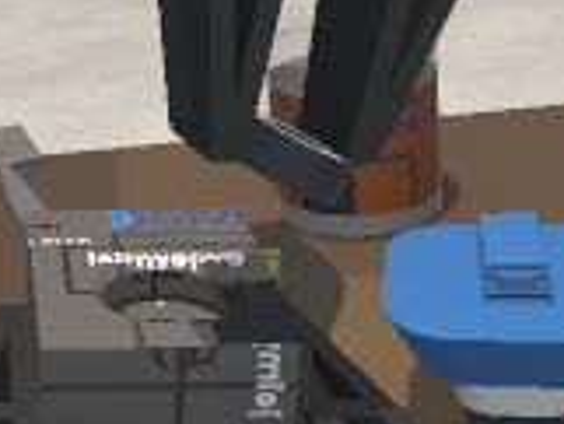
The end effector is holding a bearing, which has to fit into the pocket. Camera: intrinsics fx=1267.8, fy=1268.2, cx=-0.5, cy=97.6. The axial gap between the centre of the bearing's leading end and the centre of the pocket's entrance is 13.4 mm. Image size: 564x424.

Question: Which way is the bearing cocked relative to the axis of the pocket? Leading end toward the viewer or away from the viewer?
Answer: toward
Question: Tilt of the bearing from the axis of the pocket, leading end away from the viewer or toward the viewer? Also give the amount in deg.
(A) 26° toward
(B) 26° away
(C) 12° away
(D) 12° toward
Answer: D
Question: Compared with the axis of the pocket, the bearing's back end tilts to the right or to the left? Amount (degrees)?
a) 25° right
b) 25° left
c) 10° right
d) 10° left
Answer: a
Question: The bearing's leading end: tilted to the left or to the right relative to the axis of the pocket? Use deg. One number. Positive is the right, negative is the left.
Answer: -25
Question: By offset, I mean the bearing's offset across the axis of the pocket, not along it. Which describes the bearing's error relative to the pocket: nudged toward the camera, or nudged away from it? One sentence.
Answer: It's nudged away from the camera.
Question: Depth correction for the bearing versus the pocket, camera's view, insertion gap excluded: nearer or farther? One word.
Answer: nearer
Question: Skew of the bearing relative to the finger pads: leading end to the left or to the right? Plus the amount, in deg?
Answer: 22° left
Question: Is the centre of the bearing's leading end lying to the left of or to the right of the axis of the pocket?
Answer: right
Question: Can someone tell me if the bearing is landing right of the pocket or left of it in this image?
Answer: It's landing right of it.
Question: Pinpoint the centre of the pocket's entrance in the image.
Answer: [168, 289]
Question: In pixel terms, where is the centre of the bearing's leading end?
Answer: [273, 174]
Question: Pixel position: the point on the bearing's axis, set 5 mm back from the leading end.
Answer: [293, 138]
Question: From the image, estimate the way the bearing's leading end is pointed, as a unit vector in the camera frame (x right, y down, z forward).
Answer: [-0.45, 0.88, 0.15]
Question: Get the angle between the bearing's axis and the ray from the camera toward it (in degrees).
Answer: 84
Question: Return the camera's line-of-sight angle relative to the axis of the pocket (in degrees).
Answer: 64
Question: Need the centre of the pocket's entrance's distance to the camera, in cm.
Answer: 15.9 cm
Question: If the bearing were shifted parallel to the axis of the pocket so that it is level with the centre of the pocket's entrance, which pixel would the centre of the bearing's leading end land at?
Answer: [266, 273]
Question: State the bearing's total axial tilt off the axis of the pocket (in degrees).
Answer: 28
